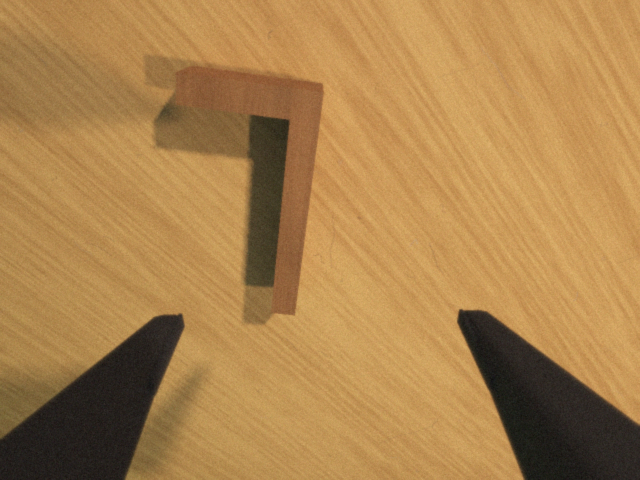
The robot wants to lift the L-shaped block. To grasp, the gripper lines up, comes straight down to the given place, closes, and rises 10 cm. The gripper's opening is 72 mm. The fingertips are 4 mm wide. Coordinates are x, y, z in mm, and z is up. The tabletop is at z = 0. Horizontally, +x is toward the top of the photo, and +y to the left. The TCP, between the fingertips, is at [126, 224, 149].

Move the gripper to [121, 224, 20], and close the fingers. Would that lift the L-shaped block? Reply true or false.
true

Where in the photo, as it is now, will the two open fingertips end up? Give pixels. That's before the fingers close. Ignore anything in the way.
[251, 175] and [385, 173]

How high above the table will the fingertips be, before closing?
20 mm

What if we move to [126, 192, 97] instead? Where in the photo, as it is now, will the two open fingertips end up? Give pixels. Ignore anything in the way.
[309, 230] and [502, 227]

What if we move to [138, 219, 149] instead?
[196, 283] and [484, 278]
